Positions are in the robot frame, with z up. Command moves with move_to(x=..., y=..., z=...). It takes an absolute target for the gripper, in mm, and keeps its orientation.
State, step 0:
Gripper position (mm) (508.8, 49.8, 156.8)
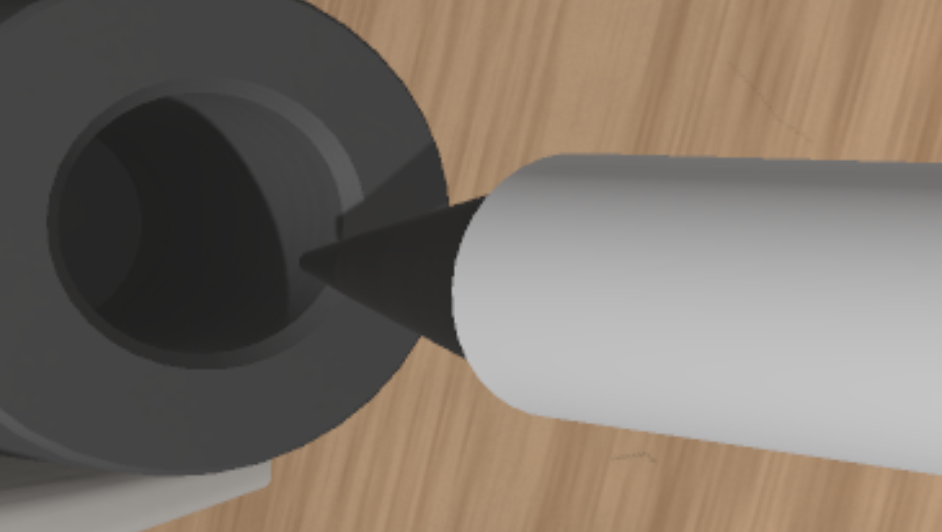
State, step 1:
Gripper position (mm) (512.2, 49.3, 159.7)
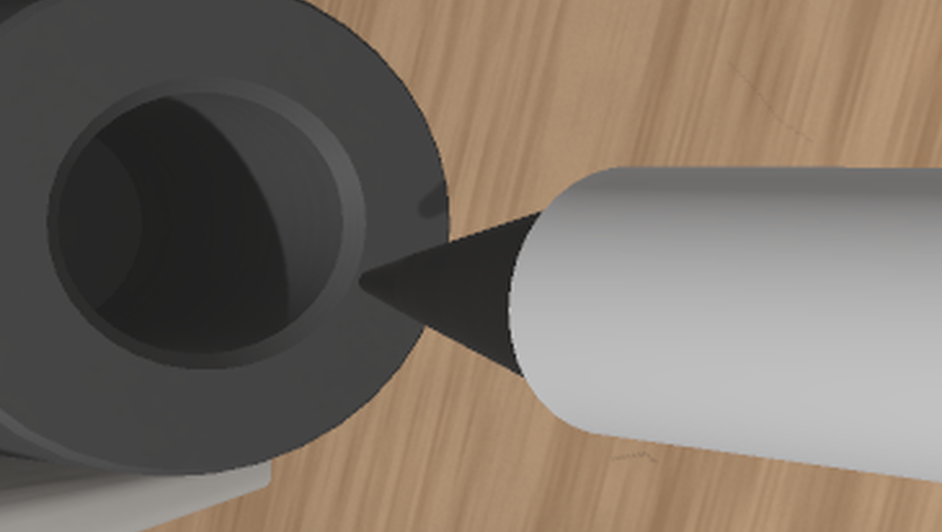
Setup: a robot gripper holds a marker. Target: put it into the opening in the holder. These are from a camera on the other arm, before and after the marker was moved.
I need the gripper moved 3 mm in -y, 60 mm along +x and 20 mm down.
move_to(x=572.2, y=46.3, z=139.7)
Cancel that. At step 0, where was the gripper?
(508.8, 49.8, 156.8)
